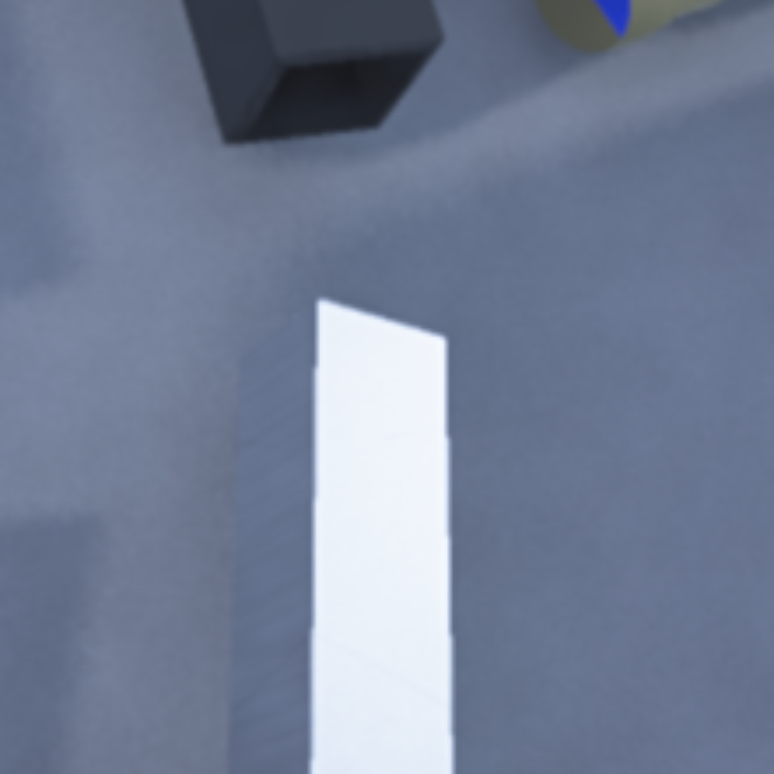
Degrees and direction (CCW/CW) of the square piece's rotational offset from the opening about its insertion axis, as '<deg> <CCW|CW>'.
14.1 CW
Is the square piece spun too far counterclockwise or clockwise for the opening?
Clockwise
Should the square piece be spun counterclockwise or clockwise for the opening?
Counterclockwise
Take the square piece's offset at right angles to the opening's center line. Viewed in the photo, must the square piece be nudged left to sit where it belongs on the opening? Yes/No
No
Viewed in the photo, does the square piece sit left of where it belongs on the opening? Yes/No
Yes
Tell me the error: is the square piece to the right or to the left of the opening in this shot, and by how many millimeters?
To the left, 4.9 millimeters
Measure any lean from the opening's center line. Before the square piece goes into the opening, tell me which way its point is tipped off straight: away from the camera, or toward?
Away
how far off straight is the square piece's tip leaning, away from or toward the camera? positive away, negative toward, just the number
+11.0°
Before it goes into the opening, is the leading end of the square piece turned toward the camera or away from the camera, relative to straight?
away
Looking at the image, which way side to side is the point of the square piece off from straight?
Right
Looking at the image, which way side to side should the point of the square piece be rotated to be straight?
Left
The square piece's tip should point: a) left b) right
a
